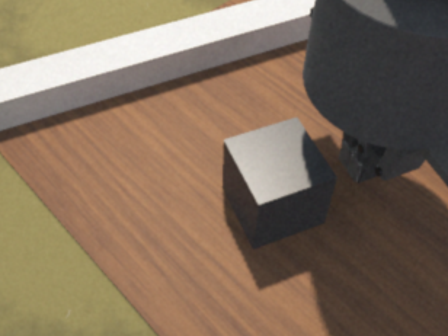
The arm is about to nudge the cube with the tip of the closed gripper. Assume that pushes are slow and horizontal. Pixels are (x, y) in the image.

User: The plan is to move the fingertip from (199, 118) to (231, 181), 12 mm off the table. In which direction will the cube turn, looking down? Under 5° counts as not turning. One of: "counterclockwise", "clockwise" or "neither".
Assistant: counterclockwise
